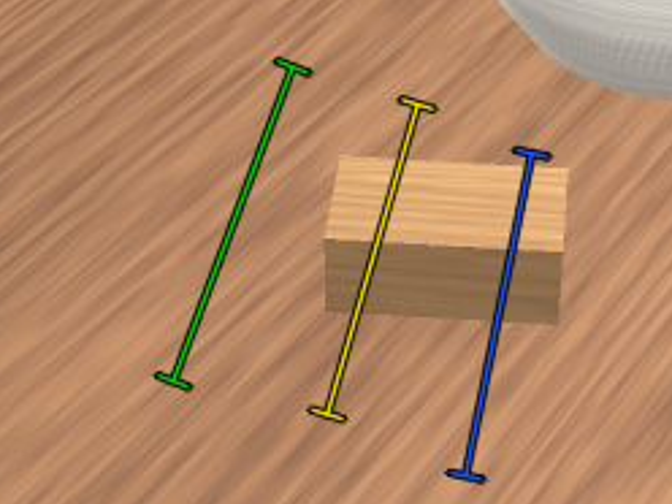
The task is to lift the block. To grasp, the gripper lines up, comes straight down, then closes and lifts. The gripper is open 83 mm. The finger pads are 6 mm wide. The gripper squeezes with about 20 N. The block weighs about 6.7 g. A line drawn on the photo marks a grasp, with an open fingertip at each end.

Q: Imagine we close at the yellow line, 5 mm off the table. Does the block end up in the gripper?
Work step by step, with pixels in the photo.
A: Open fingertips: (327, 414) and (417, 104)
Way in: clear.
The fingers overlap it by 9 mm from their tips.
Width at the pads: 22 mm
Once gripped, the pads press on it head-on.
Weight: about 6.7 g
Center of mass: (447, 239), 11 mm horizontally from the middle of where it's gripped
The pads can hold that.
Answer: Yes.
